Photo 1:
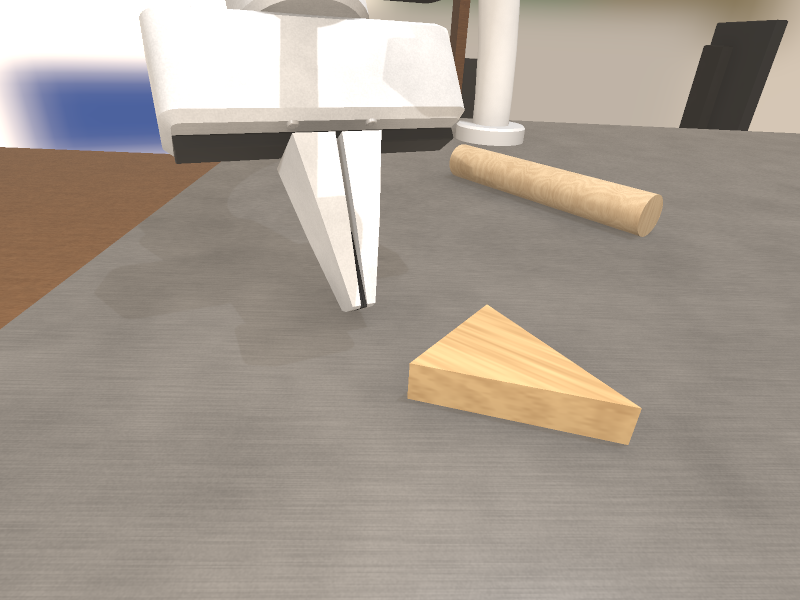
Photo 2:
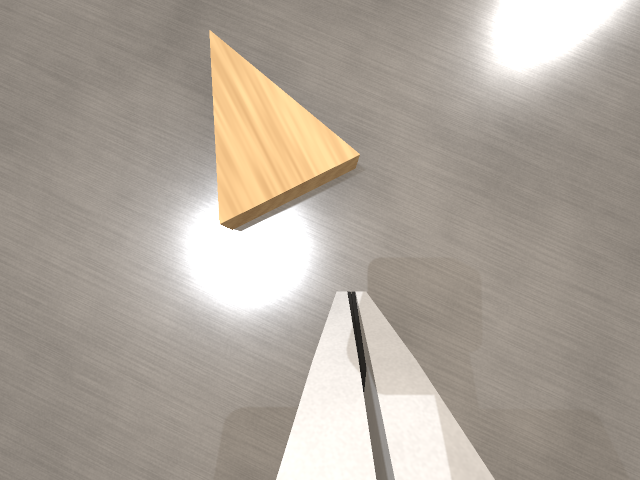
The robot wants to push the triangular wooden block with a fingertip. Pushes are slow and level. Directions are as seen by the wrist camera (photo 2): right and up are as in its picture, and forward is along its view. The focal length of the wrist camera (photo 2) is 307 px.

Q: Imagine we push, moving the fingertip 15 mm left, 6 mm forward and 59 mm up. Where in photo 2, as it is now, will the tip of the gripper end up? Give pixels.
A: (308, 150)

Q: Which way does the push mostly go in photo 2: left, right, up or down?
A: up

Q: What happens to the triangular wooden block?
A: It slides, and turns counterclockwise by about 25° (seen from above).

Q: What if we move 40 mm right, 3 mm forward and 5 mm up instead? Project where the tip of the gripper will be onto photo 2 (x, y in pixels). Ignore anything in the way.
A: (456, 293)

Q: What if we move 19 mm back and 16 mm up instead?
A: (356, 269)

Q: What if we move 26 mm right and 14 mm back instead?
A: (434, 317)

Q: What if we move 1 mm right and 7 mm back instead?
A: (354, 312)

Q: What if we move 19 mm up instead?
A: (350, 254)

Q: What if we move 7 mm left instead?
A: (330, 307)
